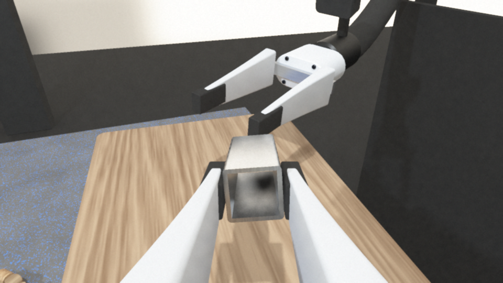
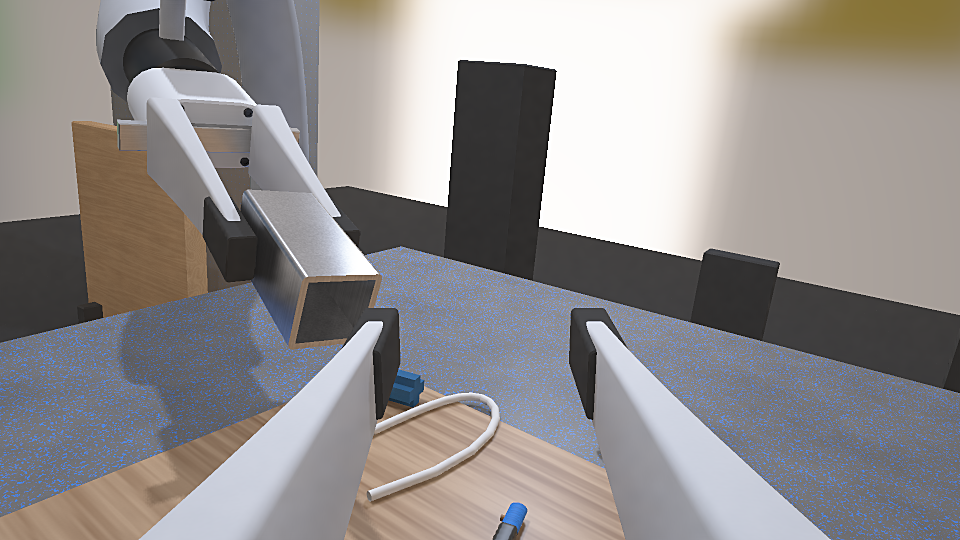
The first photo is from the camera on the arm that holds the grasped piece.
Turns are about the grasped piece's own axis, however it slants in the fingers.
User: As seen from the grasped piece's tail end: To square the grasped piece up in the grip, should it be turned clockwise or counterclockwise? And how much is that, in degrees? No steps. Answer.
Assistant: clockwise, 4°
